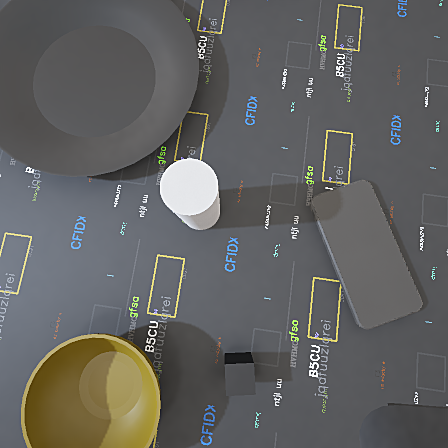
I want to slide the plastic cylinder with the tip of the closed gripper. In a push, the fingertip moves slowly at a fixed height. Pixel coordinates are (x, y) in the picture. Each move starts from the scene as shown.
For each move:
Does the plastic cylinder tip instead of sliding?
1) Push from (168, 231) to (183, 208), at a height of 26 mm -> No.
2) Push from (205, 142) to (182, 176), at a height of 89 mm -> Yes.
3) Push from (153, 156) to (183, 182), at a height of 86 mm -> Yes.
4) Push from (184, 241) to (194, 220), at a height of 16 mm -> No.
